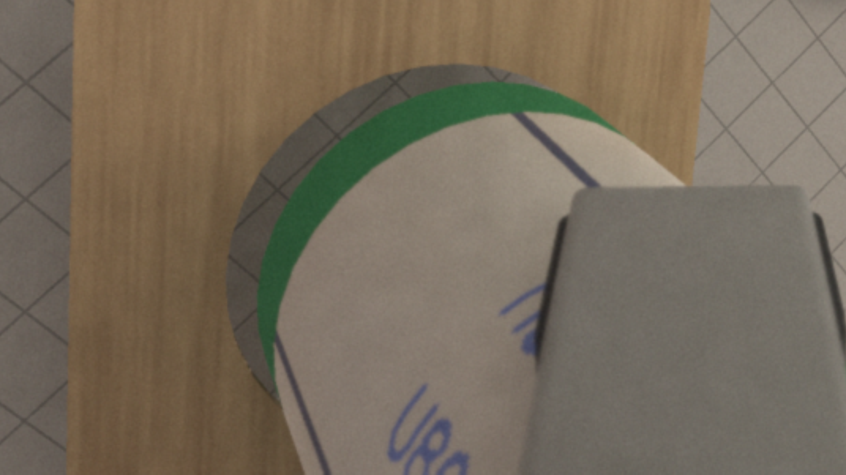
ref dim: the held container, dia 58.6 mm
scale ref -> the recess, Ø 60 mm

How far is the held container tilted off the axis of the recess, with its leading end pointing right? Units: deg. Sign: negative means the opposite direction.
-2.4

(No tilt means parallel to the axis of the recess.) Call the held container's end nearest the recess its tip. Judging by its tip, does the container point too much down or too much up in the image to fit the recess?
up

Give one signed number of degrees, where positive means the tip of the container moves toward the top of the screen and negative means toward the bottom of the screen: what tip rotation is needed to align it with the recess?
-4.7

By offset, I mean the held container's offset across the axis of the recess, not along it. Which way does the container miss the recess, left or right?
right

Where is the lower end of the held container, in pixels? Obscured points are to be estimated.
(468, 270)

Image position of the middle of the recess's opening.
(444, 262)

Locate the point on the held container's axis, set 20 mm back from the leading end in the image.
(514, 335)

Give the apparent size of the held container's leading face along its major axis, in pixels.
391 px

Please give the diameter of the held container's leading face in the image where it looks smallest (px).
323 px

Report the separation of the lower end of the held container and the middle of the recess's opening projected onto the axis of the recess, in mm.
4.6 mm

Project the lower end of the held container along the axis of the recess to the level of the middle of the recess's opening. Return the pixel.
(460, 259)

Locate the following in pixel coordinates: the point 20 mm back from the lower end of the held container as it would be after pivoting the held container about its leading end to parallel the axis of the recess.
(507, 325)

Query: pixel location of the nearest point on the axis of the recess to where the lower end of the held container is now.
(452, 274)
